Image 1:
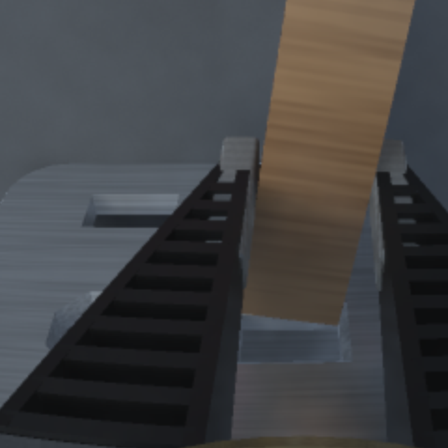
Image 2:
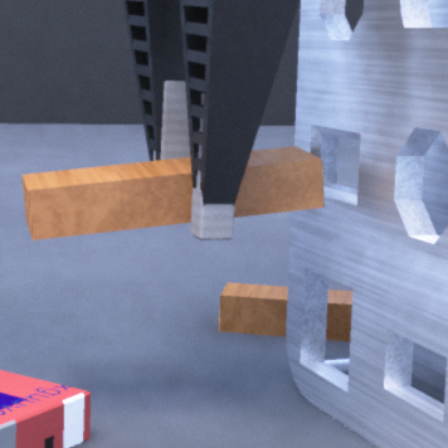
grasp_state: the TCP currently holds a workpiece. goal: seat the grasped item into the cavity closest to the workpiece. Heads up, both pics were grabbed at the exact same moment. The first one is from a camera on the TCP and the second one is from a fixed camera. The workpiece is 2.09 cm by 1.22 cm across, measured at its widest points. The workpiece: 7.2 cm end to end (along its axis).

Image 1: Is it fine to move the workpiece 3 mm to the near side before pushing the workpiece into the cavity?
No. Swing the workpiece's back end 9° left and 7° to the near side, pivoting on its tip. Turn it 3° counterclockwise, as seen from its back end. Then make that move, and slide it straight in.
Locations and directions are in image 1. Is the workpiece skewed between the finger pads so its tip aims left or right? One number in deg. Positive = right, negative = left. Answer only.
-9
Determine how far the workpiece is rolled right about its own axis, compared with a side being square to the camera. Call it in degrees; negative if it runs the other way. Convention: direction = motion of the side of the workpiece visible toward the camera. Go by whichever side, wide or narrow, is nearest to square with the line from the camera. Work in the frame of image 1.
6
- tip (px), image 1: [289, 302]
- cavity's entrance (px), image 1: [289, 332]
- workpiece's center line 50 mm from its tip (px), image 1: [330, 91]
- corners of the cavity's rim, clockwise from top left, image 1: [240, 309], [338, 308], [342, 354], [237, 356]
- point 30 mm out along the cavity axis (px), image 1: [288, 230]
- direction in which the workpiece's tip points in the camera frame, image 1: [-0.16, 0.88, 0.44]
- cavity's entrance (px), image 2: [333, 163]
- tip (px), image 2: [310, 175]
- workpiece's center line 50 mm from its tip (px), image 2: [115, 196]
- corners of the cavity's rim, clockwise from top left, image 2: [314, 132], [356, 140], [353, 196], [312, 184]
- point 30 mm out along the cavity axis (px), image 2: [224, 163]
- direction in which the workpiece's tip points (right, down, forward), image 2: [0.98, -0.10, 0.15]
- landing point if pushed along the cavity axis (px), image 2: [332, 175]
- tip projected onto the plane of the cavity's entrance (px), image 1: [289, 321]
